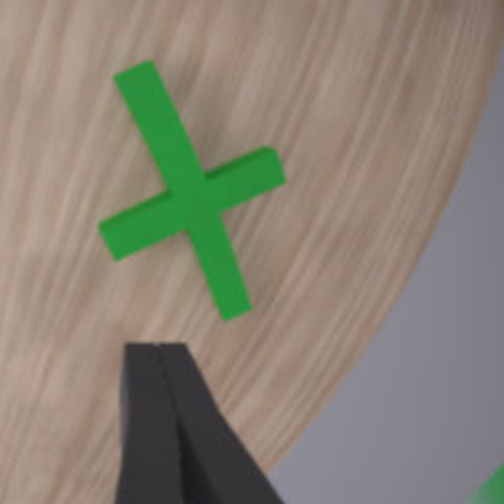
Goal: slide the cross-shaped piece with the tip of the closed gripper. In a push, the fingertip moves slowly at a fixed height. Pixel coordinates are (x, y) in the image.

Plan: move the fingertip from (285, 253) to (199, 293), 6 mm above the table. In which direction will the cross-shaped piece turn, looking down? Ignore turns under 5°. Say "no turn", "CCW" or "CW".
CW
